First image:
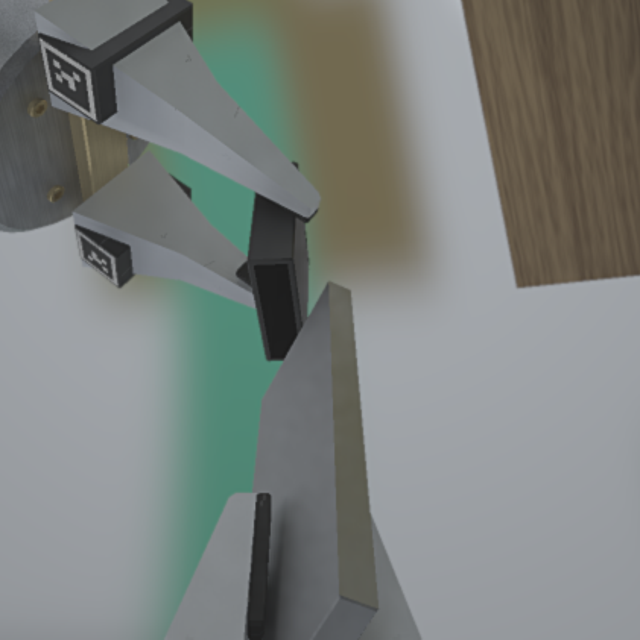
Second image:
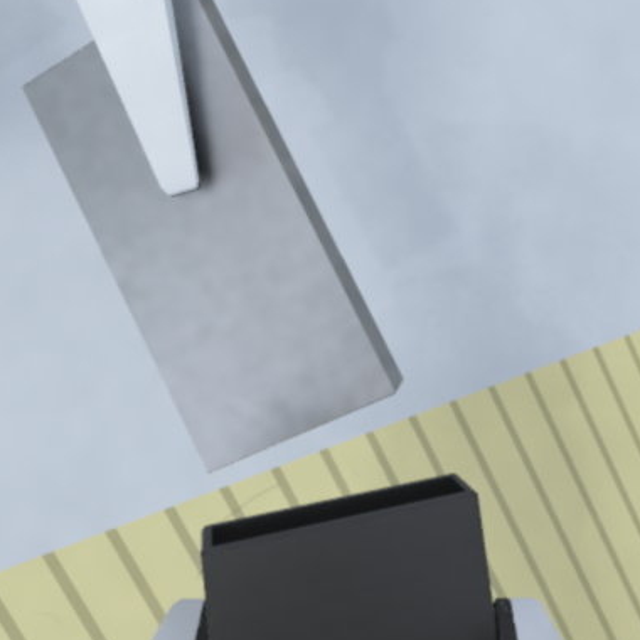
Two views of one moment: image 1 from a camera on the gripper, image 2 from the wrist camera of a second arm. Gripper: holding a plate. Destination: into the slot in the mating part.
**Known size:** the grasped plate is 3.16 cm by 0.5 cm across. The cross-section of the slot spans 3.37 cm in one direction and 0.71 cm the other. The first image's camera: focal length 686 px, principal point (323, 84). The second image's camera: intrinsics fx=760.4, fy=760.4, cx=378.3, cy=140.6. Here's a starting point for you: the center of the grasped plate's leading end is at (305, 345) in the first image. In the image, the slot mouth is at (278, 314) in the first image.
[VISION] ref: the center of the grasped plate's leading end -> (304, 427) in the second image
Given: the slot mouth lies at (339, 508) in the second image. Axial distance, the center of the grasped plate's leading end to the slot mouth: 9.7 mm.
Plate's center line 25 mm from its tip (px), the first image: (303, 439)
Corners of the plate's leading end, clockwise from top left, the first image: (328, 280), (350, 289), (283, 407), (261, 398)
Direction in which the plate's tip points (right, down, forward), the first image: [-0.01, -0.28, 0.96]
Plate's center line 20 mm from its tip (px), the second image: (242, 301)
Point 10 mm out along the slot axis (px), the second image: (330, 432)
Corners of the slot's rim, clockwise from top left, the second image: (211, 526), (450, 475), (466, 491), (211, 546)
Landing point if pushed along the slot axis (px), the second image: (313, 498)
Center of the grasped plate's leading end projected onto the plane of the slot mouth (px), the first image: (306, 305)

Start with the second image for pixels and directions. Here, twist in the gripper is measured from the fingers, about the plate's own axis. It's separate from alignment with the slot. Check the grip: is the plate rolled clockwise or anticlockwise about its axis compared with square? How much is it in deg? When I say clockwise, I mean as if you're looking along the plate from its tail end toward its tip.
25° clockwise

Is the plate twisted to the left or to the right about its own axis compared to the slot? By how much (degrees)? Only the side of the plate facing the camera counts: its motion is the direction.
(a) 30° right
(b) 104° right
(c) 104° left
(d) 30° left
d

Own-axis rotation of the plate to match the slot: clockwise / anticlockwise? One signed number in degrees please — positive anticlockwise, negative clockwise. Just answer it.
+30

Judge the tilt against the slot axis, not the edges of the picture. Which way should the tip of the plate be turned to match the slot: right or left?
Left

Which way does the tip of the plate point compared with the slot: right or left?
Right

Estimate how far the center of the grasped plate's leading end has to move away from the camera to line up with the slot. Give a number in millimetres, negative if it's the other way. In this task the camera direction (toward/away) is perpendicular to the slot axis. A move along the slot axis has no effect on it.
-6.0

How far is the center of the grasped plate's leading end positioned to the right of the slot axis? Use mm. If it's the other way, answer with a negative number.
-3.4
